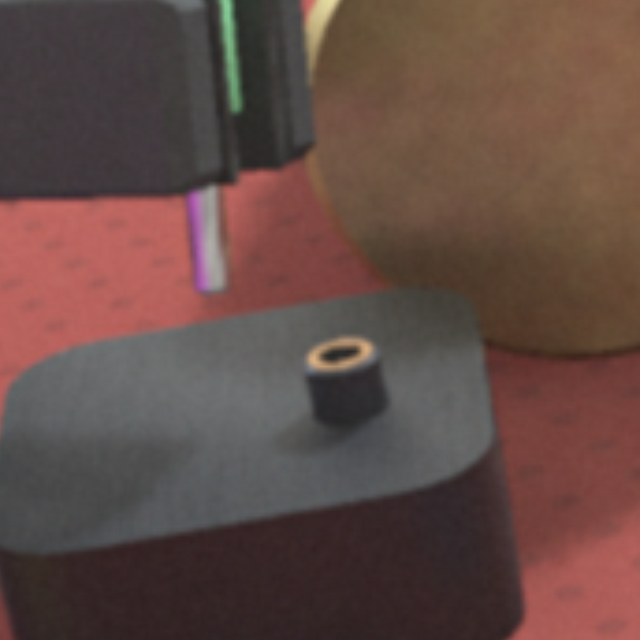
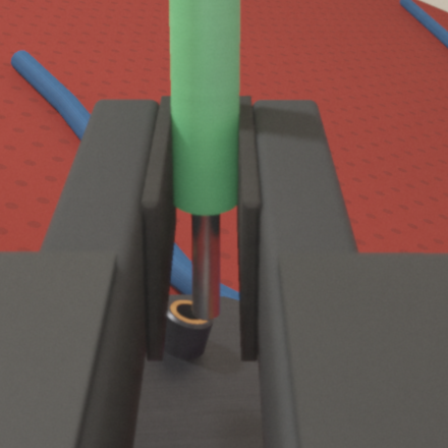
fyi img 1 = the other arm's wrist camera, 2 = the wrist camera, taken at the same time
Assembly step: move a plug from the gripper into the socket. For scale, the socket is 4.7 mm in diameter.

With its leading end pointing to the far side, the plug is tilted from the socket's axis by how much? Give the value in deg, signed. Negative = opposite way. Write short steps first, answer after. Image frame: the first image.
If it were straight, the plug would be seen about 68° from end-on
It's seen about 82° from end-on
Its top leans 82 - 68 = 14° to the far side, so its leading end points to the near side
Answer: -14
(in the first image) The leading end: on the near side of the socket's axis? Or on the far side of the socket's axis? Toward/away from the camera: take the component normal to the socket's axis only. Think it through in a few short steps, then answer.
The first image: leading end at (214, 292), socket at (340, 354)
The second image: leading end at (206, 315), socket at (190, 311)
Let g be the gap along the axis, d the offset away from the first image's camera, and s the offset to the right in the first image
s ≈ -10.9 mm
In the first image it looks 8.5 mm out along the axis: 0.92 g + 0.4 d + 0.01 s = 8.5
In the second image it looks 2.3 mm across the axis (right is positive): -0.81 d - 0.59 s = 2.3
Solving: g = 7.1 mm, d = 5.1 mm
Answer: Far side
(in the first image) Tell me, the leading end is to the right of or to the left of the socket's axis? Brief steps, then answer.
Leading end at (214, 292), socket at (340, 354)
Gap along the axis ≈ 7.2 mm
Pushed straight in, it lands at (229, 357)
Its miss has a component of 109.0 px left
Scale that way ≈ 9.99 px/mm
Offset = 109.0 / 9.99 = 10.9 mm
Answer: Left
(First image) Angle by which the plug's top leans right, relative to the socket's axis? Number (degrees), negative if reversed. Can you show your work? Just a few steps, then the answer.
Leading end at (214, 292)
10 mm back along its center line: (204, 193)
If it were straight, that would be at (193, 200)
The difference has a component of 12.0 px right
At about 10.18 px/mm, that's 12.0 / 10.18 = 1.2 mm
Its top leans asin(1.2 / 10) = 7° that way, so its leading end points left
Answer: 7
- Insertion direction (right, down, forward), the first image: [0.14, 0.87, 0.47]
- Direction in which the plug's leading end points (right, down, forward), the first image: [0.07, 0.97, 0.23]
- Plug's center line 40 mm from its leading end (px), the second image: (205, 42)
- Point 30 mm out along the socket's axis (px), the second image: (242, 139)
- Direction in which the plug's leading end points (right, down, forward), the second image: [0.00, 0.92, 0.38]
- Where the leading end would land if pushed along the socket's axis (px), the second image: (193, 357)
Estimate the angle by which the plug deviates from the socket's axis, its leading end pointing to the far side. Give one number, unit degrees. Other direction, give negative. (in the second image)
3
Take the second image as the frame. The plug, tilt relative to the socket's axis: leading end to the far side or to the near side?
Far side
